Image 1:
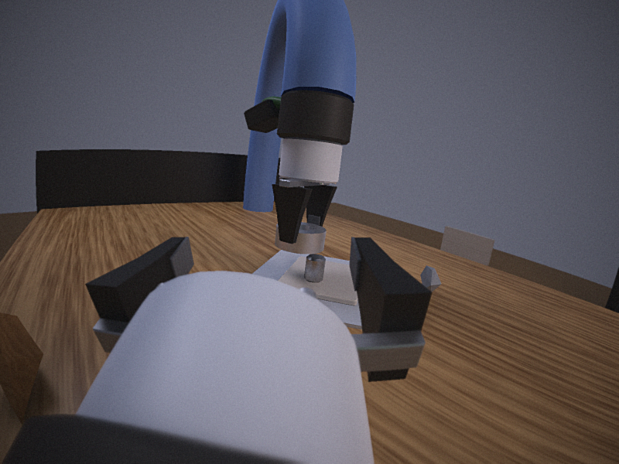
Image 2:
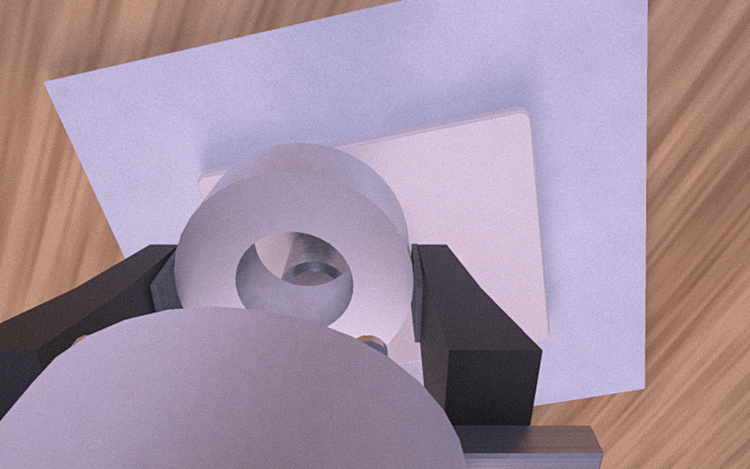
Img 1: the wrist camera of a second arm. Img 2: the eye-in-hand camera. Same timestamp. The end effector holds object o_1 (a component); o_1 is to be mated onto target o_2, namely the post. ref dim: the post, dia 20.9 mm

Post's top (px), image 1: (316, 256)
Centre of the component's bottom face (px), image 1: (299, 246)
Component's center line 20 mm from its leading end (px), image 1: (301, 228)
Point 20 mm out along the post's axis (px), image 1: (318, 238)
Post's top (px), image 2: (314, 297)
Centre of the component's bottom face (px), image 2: (305, 242)
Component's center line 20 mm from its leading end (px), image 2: (295, 282)
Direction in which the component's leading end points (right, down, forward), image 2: [0.00, -0.43, 0.90]
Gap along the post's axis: 7 mm
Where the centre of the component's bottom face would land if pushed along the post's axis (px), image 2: (308, 231)
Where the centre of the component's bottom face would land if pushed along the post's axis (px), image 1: (298, 252)

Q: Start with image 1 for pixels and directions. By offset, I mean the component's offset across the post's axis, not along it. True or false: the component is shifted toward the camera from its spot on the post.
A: False

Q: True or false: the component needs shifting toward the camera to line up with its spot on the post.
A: True
